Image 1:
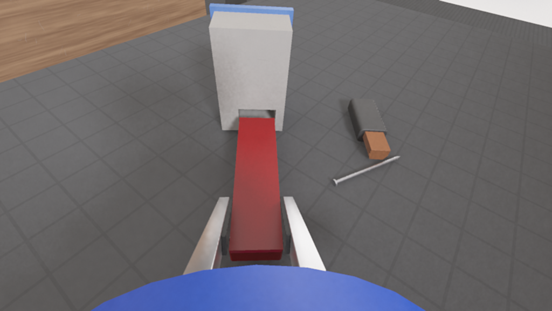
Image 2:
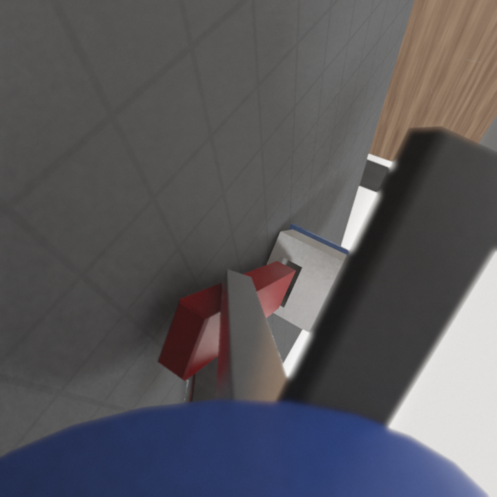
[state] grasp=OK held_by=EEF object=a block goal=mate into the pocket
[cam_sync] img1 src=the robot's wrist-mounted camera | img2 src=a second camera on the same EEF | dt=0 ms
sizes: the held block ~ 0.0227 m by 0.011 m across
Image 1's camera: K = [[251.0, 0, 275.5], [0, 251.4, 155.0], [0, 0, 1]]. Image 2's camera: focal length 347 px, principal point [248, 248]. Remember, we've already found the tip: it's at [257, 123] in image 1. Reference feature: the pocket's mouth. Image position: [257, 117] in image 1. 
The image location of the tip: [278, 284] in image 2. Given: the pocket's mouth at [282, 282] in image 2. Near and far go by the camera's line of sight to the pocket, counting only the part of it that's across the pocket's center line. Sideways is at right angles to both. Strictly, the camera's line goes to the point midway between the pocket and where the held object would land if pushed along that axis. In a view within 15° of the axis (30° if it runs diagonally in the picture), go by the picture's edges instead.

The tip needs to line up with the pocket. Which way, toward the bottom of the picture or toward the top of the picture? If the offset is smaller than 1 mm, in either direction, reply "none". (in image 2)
none
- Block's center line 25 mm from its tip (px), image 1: [256, 150]
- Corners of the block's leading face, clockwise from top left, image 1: [240, 117], [273, 118], [272, 128], [241, 128]
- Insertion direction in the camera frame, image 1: [-0.05, -0.74, 0.67]
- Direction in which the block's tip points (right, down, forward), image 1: [-0.05, -0.74, 0.67]
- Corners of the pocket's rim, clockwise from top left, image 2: [280, 256], [302, 267], [284, 307], [263, 296]
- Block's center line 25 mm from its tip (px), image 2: [260, 294]
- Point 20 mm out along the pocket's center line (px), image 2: [269, 289]
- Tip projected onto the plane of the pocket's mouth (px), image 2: [282, 282]
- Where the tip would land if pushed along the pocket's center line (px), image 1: [257, 117]

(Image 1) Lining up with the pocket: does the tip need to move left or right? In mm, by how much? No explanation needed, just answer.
0.0 mm

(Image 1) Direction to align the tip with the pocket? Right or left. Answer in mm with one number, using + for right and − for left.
0.0
